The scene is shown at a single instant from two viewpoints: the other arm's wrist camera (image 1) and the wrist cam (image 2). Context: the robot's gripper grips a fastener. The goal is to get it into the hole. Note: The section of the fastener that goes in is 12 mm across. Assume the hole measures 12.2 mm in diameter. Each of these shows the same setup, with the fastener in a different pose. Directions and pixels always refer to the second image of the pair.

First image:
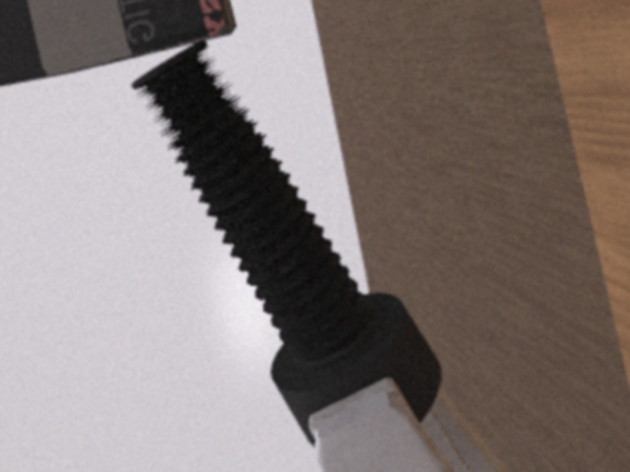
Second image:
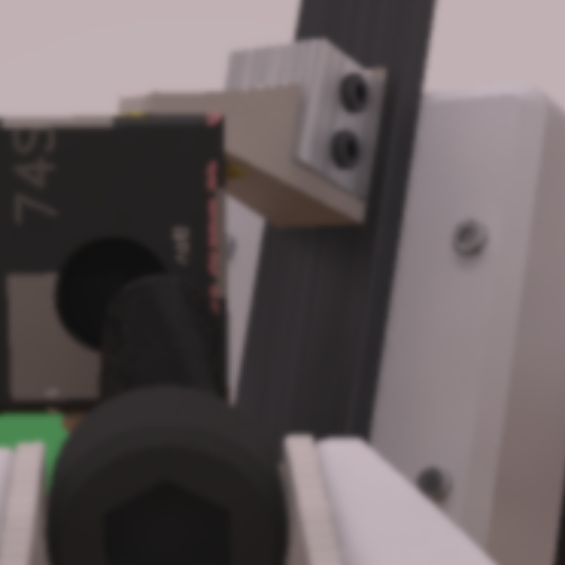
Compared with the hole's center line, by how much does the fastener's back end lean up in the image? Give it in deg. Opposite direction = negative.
-18

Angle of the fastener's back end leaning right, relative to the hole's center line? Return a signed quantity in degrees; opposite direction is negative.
1
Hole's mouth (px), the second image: (113, 295)
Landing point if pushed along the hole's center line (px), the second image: (160, 327)
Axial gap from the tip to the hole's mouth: 1.8 mm

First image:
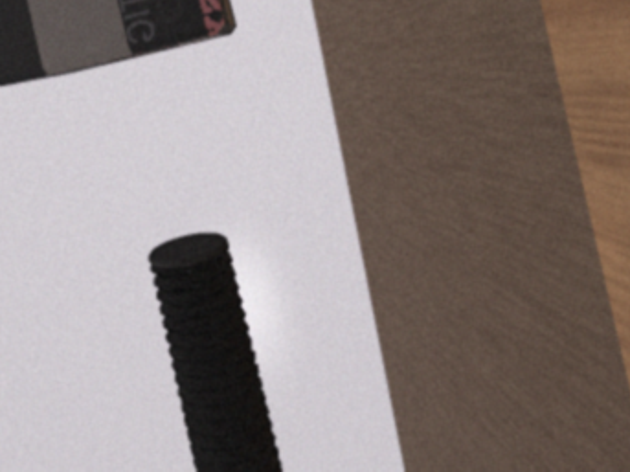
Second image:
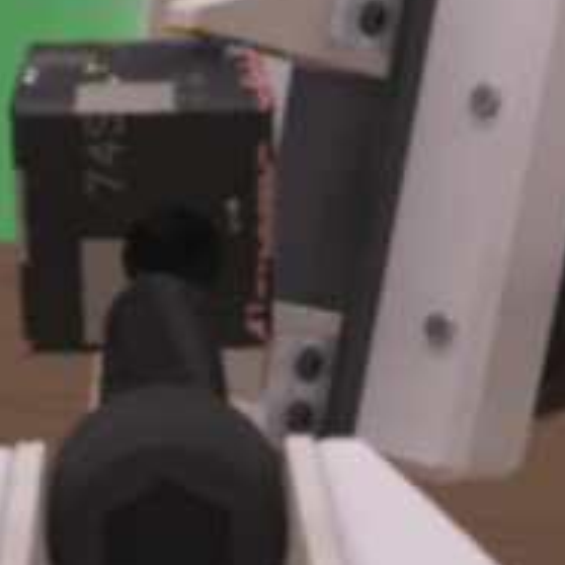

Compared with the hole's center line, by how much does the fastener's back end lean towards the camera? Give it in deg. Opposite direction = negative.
0

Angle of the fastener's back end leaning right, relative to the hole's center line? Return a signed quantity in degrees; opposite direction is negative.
0
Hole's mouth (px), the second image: (173, 257)
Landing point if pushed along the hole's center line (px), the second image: (157, 249)
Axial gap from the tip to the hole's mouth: 27.5 mm

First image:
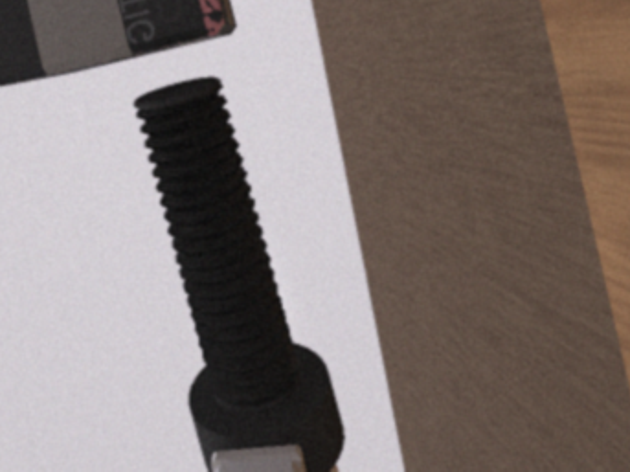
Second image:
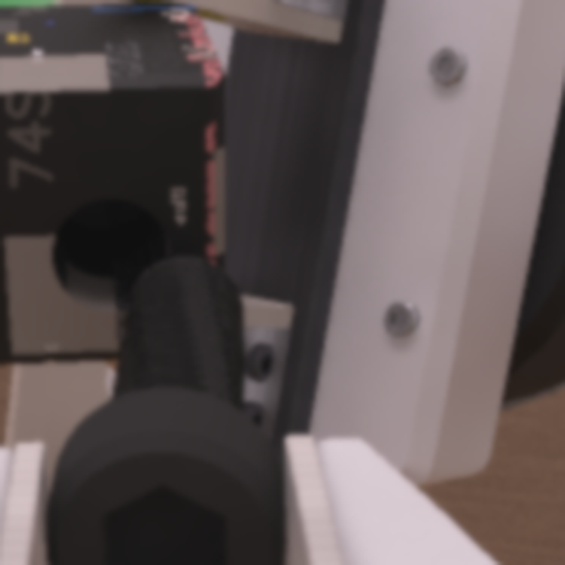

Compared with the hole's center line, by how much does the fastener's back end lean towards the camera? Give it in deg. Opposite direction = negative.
0

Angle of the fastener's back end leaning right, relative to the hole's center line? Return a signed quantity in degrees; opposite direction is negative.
-6
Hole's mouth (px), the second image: (110, 256)
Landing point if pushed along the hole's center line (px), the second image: (182, 290)
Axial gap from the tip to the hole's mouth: 5.4 mm

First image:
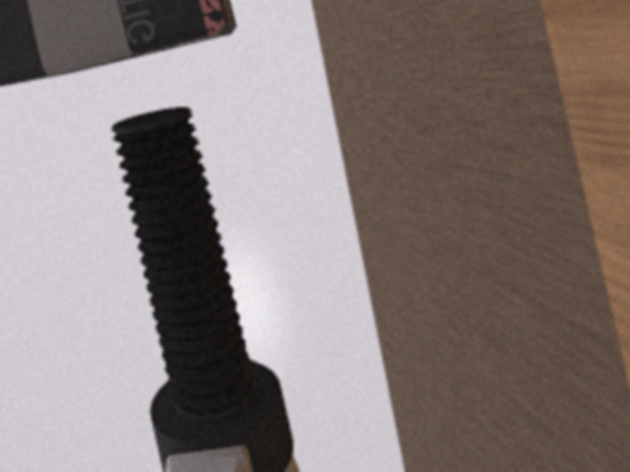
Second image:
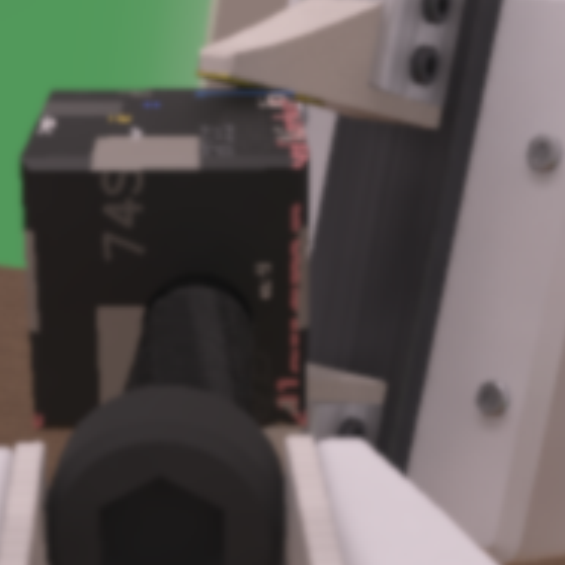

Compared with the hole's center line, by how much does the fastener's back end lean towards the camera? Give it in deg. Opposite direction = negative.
1

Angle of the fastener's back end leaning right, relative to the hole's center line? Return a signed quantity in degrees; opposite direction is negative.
-3
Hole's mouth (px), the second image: (197, 327)
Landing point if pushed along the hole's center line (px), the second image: (198, 314)
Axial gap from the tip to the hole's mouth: 8.6 mm
